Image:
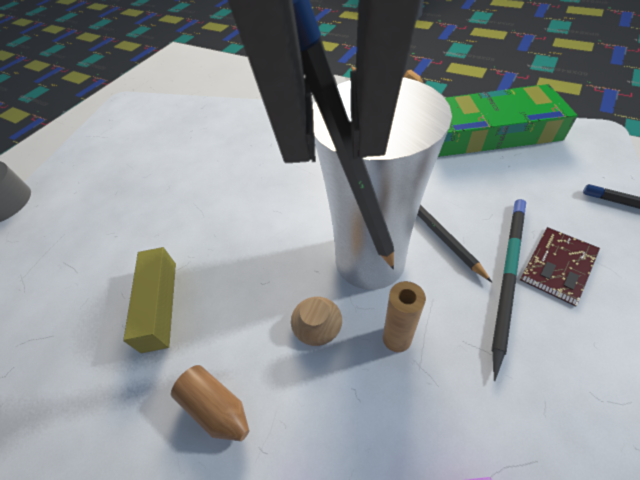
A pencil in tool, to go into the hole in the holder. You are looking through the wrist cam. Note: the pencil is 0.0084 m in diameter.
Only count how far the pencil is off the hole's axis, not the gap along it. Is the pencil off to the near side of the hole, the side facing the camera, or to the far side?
far
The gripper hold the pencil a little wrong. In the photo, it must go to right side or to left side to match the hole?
Right side
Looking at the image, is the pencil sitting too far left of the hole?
Yes
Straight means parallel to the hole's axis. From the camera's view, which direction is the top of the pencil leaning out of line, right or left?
Left
